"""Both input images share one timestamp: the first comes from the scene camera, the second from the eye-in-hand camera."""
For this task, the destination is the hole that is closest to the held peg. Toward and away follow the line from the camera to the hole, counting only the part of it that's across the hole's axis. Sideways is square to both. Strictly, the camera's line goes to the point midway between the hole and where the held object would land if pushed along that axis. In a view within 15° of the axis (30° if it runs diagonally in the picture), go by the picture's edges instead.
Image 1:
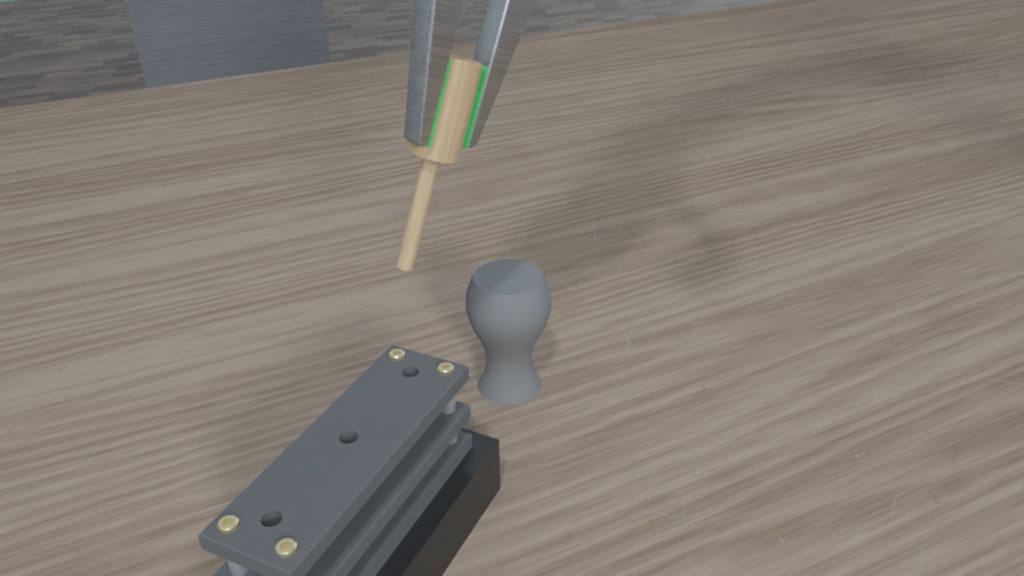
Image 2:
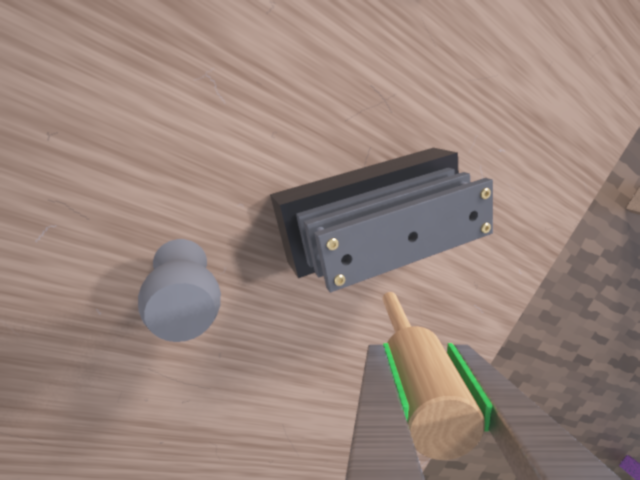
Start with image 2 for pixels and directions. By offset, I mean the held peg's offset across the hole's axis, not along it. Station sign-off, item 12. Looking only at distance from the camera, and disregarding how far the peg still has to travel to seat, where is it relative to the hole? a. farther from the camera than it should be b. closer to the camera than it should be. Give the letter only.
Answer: b

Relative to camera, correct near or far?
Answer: Far

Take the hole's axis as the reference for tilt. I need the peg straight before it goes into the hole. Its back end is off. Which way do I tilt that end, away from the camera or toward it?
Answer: Away from the camera.

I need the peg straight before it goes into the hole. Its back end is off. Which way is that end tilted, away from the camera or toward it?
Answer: Toward the camera.

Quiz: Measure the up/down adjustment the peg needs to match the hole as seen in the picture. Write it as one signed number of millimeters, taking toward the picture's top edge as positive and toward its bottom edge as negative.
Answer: -0.9 mm
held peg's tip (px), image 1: (404, 269)
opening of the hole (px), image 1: (410, 371)
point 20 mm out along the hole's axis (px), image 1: (405, 320)
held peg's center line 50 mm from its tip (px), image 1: (444, 107)
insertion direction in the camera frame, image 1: [0.01, 0.85, 0.52]
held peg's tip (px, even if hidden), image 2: (389, 297)
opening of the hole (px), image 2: (346, 259)
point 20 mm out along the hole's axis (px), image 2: (366, 278)
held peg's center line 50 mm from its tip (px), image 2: (426, 384)
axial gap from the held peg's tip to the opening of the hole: 39.0 mm
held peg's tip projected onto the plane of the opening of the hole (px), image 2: (346, 257)
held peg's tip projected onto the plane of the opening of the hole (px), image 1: (413, 373)
